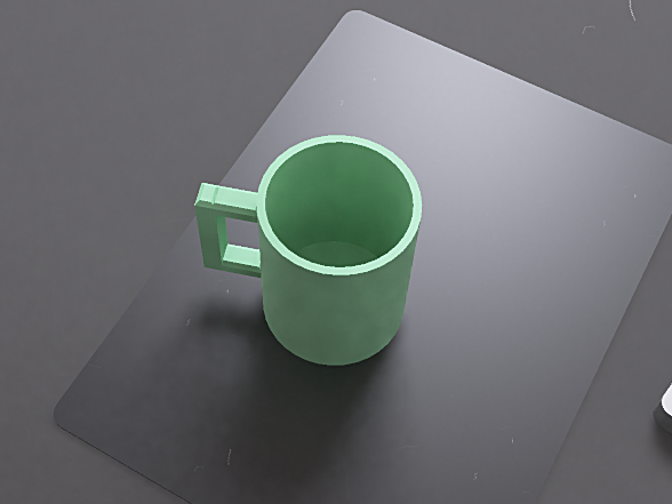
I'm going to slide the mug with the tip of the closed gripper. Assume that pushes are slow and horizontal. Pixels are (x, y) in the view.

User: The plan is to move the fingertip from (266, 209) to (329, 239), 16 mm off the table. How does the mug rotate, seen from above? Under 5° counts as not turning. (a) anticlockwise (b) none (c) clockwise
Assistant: c
